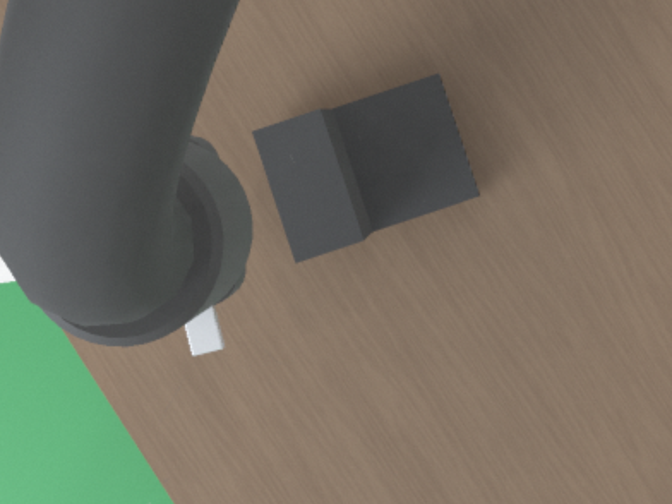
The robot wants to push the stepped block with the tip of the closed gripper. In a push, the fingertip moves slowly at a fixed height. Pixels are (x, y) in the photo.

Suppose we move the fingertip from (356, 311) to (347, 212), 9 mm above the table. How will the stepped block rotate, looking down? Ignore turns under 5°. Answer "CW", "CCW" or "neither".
neither
